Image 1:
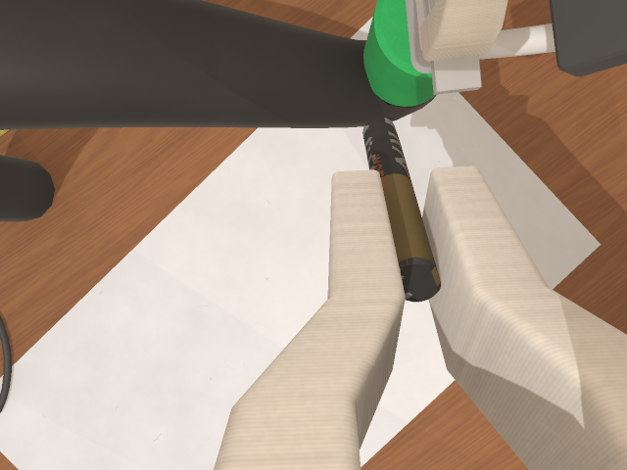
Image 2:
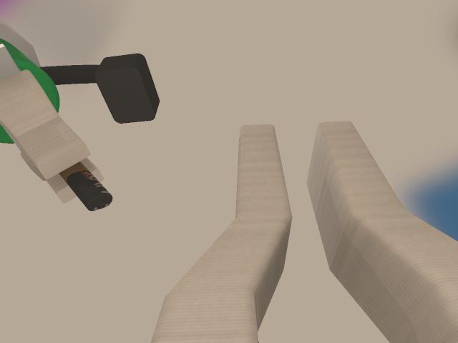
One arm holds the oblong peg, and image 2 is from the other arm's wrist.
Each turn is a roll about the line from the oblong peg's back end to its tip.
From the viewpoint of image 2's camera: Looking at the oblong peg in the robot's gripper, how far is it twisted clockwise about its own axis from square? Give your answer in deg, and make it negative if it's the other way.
22
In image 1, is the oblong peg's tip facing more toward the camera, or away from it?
away
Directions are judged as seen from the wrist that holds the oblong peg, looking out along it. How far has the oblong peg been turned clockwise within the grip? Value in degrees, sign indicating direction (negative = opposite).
-22
